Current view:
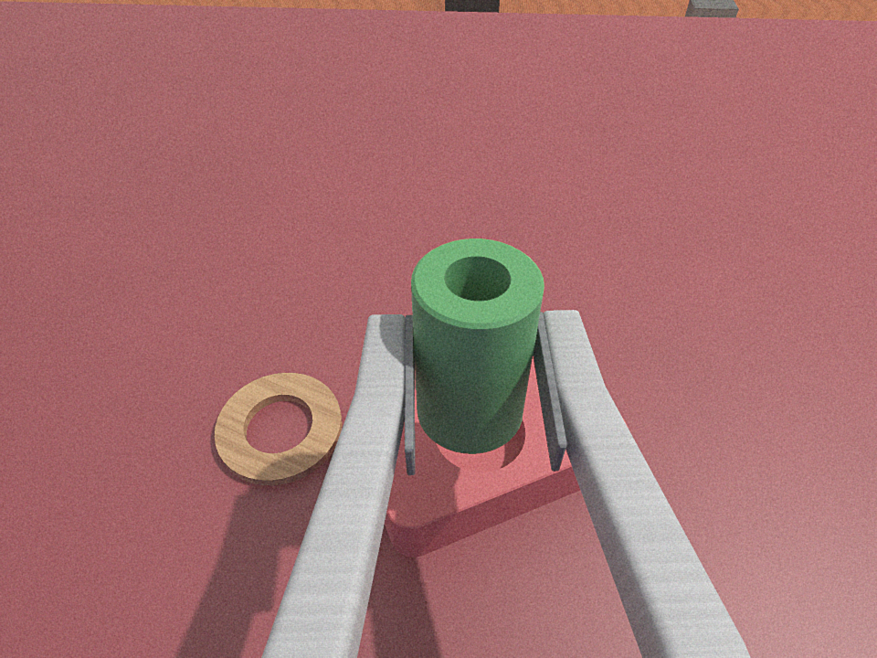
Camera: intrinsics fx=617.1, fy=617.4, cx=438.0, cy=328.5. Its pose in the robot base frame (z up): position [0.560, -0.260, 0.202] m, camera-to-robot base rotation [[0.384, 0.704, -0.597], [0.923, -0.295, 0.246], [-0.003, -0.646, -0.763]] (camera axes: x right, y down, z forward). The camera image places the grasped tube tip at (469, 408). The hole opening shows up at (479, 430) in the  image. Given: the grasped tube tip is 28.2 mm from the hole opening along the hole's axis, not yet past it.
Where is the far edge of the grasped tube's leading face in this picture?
(473, 367)

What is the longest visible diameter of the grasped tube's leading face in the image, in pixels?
106

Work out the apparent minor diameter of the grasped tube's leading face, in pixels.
86

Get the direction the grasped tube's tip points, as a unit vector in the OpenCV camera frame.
[0.00, 0.69, 0.73]

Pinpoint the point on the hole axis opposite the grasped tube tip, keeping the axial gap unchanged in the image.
(484, 378)

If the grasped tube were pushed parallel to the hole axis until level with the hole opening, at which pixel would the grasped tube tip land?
(466, 458)

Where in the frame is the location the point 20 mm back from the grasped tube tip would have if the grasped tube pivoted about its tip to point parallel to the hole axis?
(472, 364)

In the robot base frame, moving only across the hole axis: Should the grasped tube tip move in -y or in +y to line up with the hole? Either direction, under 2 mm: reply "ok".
+y

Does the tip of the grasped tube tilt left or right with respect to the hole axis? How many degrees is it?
0.3° right

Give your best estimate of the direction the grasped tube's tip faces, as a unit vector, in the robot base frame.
[0.05, -0.02, -1.00]

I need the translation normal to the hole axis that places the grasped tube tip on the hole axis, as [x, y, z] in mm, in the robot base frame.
[-7.4, 7.9, 0.0]

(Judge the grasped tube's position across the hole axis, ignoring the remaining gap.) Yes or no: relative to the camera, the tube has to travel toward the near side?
No

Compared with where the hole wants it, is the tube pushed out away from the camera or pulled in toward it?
Pulled in

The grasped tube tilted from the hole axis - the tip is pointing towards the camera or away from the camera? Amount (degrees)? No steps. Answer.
3.0° towards

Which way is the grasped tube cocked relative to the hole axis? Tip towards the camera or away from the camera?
Towards
